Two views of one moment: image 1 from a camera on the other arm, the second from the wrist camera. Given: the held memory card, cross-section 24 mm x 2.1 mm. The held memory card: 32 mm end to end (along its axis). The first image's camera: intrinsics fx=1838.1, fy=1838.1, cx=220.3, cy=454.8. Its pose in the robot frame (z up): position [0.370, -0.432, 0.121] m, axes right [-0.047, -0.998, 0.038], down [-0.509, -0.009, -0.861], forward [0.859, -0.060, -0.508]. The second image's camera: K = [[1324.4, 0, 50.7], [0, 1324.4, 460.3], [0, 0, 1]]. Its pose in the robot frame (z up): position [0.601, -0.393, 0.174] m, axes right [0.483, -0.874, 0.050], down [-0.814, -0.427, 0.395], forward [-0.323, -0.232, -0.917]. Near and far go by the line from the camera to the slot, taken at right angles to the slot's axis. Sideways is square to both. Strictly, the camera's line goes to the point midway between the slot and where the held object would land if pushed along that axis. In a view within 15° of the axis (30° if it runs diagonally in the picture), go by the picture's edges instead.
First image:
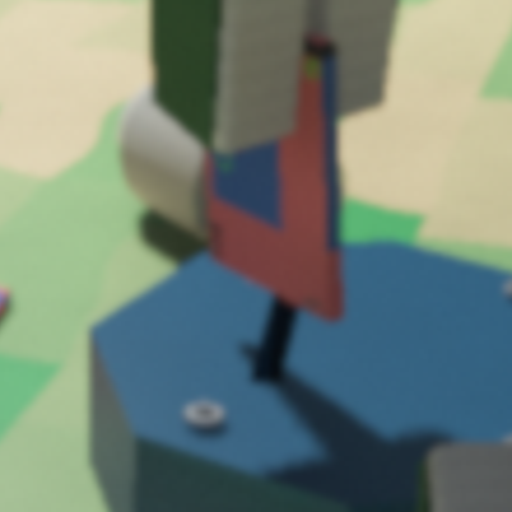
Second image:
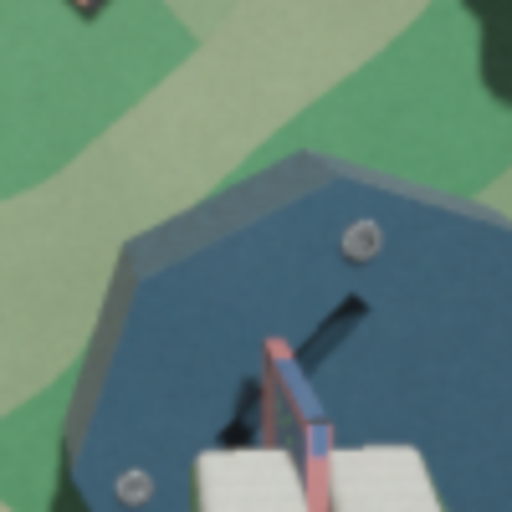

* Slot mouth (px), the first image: [277, 335]
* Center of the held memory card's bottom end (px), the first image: [274, 288]
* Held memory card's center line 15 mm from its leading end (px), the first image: [268, 167]
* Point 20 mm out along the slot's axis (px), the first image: [286, 181]
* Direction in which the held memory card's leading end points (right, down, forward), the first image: [0.06, 0.87, 0.49]
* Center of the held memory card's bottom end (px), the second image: [272, 437]
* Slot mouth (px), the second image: [290, 377]
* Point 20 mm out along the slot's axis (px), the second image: [329, 438]
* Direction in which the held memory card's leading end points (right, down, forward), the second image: [0.02, -0.33, 0.94]
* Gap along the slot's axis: 8.9 mm
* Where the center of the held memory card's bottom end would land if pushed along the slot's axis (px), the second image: [257, 410]
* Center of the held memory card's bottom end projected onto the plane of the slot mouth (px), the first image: [270, 356]
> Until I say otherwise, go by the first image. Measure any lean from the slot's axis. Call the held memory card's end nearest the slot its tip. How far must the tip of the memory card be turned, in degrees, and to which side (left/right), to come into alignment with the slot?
6 degrees, left
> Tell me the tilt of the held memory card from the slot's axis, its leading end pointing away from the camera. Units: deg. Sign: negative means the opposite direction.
-1
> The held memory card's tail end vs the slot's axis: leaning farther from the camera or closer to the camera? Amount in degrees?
Farther, 1°
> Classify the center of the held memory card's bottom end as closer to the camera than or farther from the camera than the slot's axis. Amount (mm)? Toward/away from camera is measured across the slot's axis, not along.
Closer, 5.8 mm
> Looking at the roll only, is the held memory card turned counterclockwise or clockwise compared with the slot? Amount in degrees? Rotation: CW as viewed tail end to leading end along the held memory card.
Counterclockwise, 42°
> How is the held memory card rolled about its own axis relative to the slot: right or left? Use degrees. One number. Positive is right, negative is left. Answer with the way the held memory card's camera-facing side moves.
42
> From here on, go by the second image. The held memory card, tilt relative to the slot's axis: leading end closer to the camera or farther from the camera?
Farther
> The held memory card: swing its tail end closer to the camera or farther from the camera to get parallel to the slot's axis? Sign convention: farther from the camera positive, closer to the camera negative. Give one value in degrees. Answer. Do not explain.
6
